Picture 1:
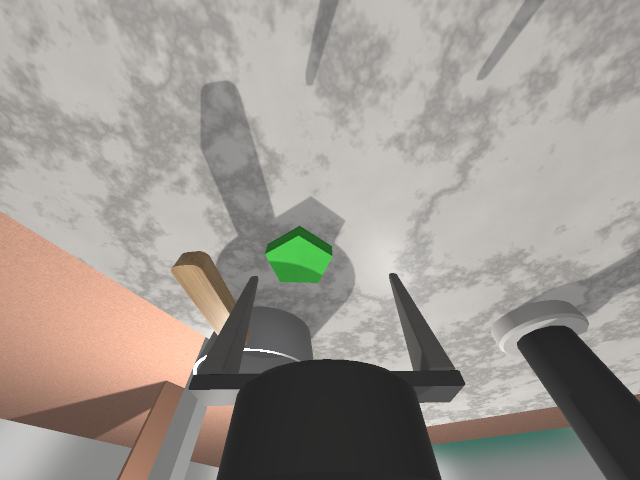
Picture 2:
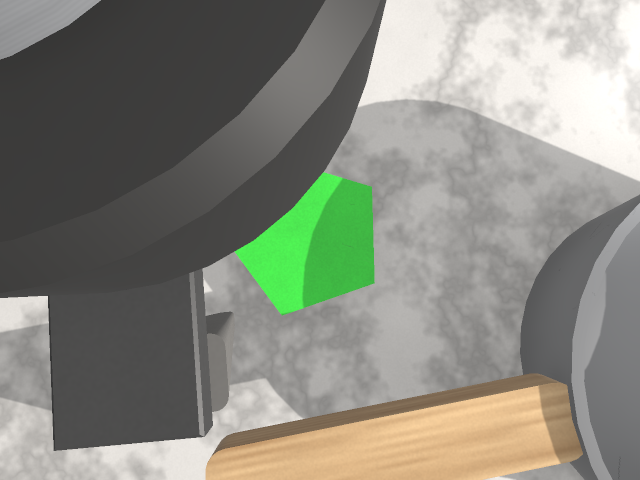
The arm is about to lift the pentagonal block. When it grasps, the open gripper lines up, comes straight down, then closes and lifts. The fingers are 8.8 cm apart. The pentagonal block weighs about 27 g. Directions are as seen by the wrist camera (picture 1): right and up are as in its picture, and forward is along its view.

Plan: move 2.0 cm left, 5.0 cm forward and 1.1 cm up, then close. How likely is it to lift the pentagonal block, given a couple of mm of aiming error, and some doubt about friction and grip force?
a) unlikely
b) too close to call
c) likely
c
